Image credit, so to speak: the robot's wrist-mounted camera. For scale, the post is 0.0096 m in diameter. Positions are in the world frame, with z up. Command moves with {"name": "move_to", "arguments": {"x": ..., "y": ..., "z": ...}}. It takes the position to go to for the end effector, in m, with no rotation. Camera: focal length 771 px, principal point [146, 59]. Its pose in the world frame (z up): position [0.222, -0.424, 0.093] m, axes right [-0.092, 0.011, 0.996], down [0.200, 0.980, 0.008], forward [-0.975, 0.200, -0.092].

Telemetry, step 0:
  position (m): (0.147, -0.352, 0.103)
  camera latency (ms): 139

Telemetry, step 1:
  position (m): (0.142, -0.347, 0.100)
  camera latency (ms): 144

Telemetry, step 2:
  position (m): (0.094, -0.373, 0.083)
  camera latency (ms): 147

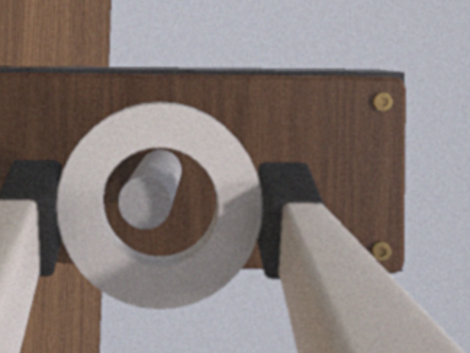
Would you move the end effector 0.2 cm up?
{"name": "move_to", "arguments": {"x": 0.094, "y": -0.373, "z": 0.085}}
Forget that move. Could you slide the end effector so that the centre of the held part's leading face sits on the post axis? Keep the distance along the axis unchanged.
{"name": "move_to", "arguments": {"x": 0.094, "y": -0.371, "z": 0.080}}
